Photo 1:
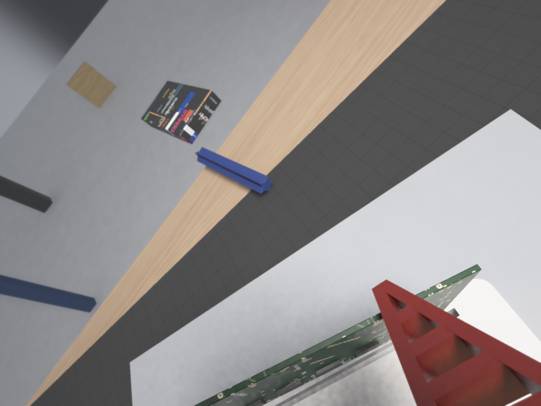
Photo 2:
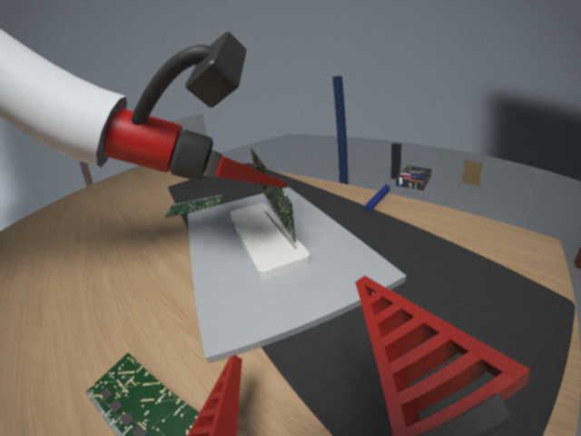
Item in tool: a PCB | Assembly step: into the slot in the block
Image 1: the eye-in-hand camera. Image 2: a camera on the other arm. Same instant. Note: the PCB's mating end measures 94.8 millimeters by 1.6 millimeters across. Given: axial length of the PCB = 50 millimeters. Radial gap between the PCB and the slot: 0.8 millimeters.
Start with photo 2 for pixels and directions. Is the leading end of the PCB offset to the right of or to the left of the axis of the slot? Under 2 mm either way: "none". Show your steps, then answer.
Leading end at [274, 210], slot at [278, 226]
Gap along the axis ≈ 18.4 mm
Pushed straight in, it lands at [276, 225]
Its miss has a component of 1.1 px to the left
Scale that way ≈ 0.94 px/mm
Offset = 1.1 / 0.94 = 1.2 mm
Answer: none

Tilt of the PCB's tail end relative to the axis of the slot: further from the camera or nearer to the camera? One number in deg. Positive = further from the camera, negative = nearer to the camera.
-21

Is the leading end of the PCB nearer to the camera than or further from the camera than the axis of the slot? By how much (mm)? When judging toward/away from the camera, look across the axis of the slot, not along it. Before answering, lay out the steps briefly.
Photo 2: leading end at [274, 210], slot at [278, 226]
Photo 1: leading end at [322, 372], slot at [347, 370]
Let g be the gap along the axis, d the offset away from photo 2's camera, and s the offset to the right in photo 2
s ≈ -1.2 mm
In photo 2 it looks 17.7 mm out along the axis: 0.88 g + 0.47 d = 17.7
In photo 1 it looks 8.8 mm out along the axis: 0.35 g + 0.9 d + 0.28 s = 8.8
Solving: g = 18.5 mm, d = 2.9 mm
Answer: further, 2.9 mm

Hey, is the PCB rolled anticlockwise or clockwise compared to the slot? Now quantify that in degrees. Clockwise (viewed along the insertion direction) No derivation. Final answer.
anticlockwise, 2°
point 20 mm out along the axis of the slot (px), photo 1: [327, 367]
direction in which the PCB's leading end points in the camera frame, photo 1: [0.19, 0.51, 0.84]
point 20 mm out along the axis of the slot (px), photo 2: [275, 209]
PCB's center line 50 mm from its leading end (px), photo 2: [268, 171]
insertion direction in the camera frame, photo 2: [0.11, 0.89, 0.45]
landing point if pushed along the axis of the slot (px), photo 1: [341, 375]

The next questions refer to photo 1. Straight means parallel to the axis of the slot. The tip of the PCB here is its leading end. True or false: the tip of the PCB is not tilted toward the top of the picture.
True

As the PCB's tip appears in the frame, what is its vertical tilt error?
Tip tilted down
